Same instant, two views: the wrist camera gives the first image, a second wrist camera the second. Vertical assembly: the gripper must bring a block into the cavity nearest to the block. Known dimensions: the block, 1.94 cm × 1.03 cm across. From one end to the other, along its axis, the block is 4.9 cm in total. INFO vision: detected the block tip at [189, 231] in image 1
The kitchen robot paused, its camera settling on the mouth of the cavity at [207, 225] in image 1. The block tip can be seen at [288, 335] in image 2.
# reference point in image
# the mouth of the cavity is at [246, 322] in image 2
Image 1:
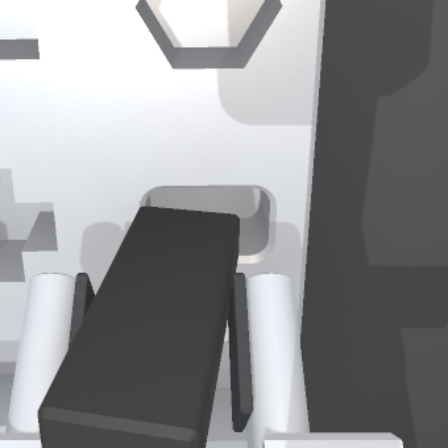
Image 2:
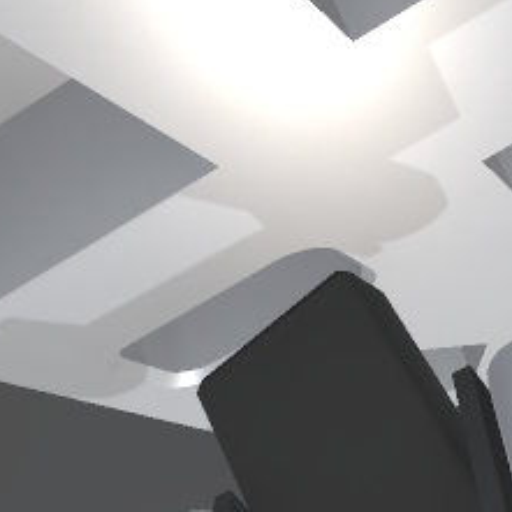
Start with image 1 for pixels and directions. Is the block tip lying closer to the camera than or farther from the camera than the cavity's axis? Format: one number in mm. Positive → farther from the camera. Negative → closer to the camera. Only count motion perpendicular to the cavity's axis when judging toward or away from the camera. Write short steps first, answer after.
Image 1: tip at [189, 231], cavity at [207, 225]
Image 2: tip at [288, 335], cavity at [246, 322]
Let g be the gap along the axis, d the offset away from image 1's camera, and s the offset to the right in image 1
s ≈ -3.7 mm
In image 1 it looks 0.8 mm out along the axis: 0.51 g + 0.86 d + 0.03 s = 0.8
In image 2 it looks 2.5 mm out along the axis: 0.93 g - 0.33 d + 0.16 s = 2.5
Solving: g = 3.1 mm, d = -0.8 mm
=> -0.8

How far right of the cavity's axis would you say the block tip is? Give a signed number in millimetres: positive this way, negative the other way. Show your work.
Tip at [189, 231], cavity at [207, 225]
Gap along the axis ≈ 3.1 mm
Pushed straight in, it lands at [189, 222]
Its miss has a component of 18.7 px left
Scale that way ≈ 5.11 px/mm
Offset = 18.7 / 5.11 = 3.7 mm
=> -3.7

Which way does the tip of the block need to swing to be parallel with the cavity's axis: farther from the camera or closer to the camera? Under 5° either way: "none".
none
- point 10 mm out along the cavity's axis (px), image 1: [209, 254]
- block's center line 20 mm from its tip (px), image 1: [167, 297]
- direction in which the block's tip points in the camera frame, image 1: [0.18, -0.38, 0.91]
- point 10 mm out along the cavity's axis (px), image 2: [276, 419]
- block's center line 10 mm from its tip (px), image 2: [336, 424]
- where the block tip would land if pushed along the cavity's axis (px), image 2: [279, 306]

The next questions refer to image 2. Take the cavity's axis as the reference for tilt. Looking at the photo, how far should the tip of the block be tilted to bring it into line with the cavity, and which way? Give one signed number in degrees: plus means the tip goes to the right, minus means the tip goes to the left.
9°

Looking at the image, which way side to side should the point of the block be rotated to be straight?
Right

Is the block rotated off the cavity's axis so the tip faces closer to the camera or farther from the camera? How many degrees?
5° farther

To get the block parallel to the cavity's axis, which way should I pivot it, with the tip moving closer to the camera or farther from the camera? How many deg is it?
5° closer
